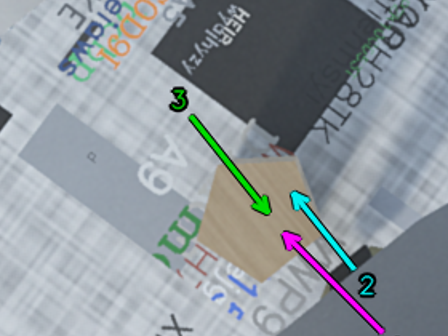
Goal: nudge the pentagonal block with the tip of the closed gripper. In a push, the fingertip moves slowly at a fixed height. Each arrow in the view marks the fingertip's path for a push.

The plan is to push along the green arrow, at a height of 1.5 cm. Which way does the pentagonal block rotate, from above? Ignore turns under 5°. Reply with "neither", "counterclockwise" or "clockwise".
neither

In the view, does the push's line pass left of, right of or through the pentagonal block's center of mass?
Through it

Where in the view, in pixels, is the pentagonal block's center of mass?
(263, 208)

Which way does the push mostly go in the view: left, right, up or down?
down

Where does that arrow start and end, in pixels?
From (191, 117) to (267, 211)
